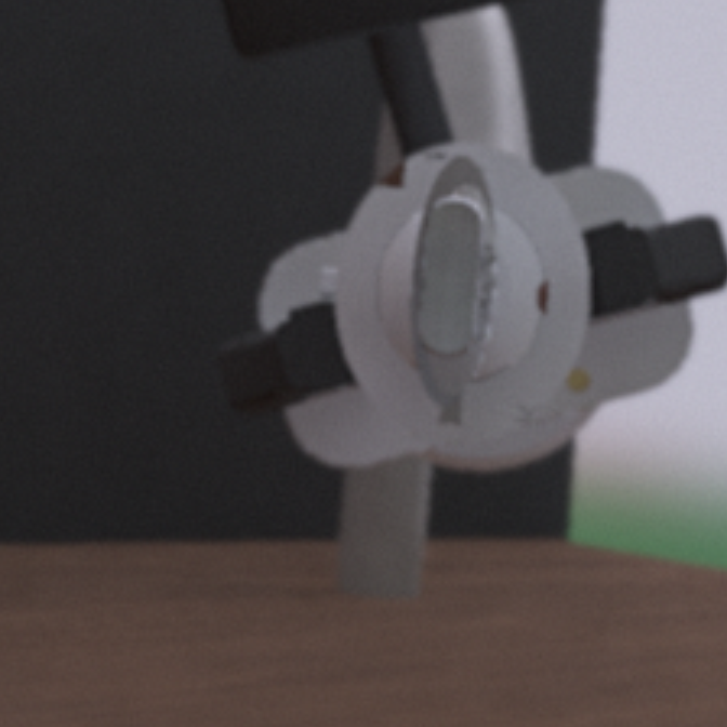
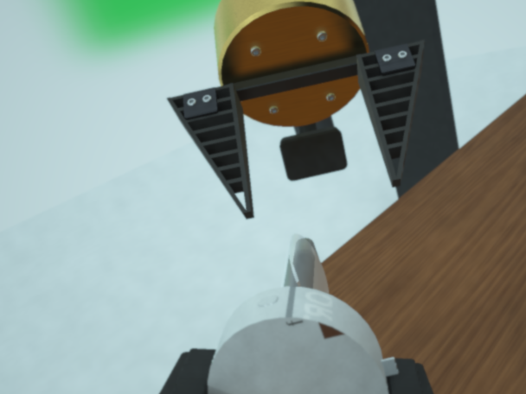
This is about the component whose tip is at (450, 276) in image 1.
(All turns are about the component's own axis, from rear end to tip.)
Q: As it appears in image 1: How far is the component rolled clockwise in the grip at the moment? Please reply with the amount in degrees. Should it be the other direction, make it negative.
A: +20
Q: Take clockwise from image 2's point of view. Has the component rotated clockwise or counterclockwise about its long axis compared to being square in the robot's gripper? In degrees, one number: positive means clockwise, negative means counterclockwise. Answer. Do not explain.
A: -20
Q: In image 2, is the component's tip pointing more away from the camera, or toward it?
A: Away
